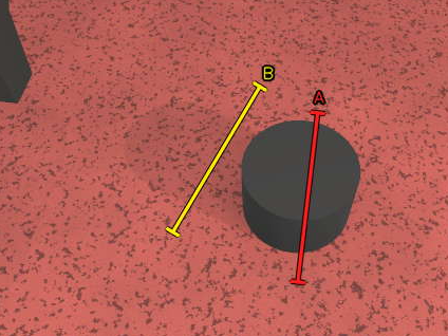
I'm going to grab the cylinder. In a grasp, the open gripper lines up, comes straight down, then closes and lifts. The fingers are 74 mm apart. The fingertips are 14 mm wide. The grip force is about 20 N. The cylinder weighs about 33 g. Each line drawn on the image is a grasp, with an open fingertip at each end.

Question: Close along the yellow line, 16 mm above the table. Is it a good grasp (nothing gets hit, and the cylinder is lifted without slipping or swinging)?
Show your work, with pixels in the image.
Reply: Open fingertips: [172, 232] and [259, 86]
Way in: clear.
Between the pads: nothing. They close 4 mm to the side of it.
Answer: No
